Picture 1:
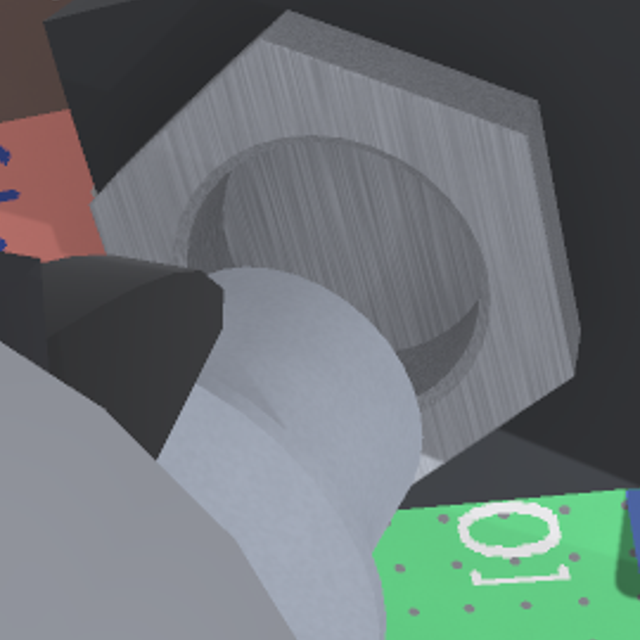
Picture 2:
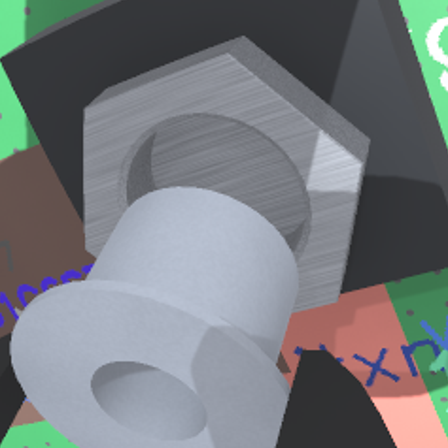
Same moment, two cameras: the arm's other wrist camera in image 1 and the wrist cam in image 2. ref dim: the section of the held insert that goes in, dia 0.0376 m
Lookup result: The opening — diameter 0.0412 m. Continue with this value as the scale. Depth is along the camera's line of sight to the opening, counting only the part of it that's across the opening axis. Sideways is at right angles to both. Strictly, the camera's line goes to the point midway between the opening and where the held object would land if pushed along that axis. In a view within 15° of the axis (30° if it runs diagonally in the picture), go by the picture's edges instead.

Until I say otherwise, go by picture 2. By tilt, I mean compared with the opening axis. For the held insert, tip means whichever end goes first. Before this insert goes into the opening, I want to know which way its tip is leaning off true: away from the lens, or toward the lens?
Toward the lens

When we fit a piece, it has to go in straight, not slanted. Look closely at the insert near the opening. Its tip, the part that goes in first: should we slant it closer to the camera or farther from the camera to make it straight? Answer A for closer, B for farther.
B

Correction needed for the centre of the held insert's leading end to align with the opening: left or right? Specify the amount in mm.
left, 4.4 mm
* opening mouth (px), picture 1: (326, 291)
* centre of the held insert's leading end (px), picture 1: (277, 409)
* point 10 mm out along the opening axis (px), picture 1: (307, 329)
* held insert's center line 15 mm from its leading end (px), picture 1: (224, 476)
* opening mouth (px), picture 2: (211, 209)
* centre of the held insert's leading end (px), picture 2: (204, 266)
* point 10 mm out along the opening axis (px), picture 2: (197, 233)
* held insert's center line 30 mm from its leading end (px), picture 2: (154, 386)
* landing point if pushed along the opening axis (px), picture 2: (232, 212)
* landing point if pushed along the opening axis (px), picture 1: (319, 320)
